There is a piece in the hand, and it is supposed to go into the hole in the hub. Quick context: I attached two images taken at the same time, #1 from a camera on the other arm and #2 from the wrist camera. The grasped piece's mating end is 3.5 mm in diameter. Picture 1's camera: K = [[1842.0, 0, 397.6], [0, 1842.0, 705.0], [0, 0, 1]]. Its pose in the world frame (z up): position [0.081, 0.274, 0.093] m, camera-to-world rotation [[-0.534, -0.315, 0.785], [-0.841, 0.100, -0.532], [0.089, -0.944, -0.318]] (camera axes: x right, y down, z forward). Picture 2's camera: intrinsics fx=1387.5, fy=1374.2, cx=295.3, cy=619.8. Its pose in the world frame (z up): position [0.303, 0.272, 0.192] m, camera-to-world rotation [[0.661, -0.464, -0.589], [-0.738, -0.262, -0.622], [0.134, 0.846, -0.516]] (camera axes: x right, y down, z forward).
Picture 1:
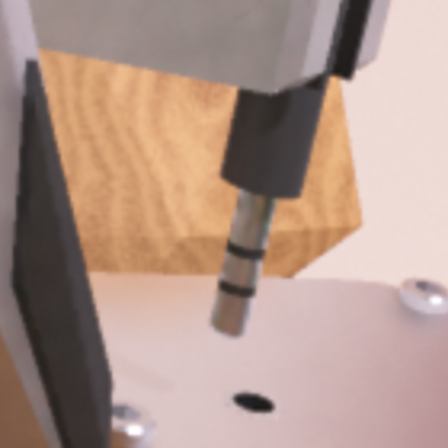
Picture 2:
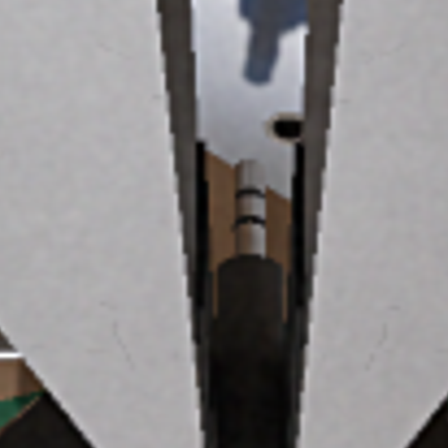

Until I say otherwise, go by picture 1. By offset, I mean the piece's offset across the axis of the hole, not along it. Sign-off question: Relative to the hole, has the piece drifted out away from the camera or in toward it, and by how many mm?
In toward the camera, 2.8 mm

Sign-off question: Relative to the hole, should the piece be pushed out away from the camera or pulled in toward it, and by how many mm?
Out away from the camera, 2.8 mm

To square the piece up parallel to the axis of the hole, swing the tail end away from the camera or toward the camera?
Toward

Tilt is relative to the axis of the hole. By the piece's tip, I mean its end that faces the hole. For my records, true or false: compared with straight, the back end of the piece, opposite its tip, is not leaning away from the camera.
False

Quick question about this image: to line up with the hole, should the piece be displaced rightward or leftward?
It should be displaced rightward.
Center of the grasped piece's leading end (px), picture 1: (226, 334)
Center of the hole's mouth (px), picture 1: (253, 403)
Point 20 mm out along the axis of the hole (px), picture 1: (300, 204)
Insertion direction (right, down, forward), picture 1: [-0.25, 0.80, 0.55]
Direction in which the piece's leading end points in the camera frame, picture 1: [-0.26, 0.85, 0.47]
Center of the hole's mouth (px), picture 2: (290, 129)
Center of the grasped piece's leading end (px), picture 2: (249, 165)
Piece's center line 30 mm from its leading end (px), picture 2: (250, 406)
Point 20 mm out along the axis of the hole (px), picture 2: (275, 280)
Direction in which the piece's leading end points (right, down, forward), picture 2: [-0.01, -0.95, 0.33]
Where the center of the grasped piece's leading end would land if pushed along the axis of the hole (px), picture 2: (255, 110)
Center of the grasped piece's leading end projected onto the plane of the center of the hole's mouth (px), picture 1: (210, 406)
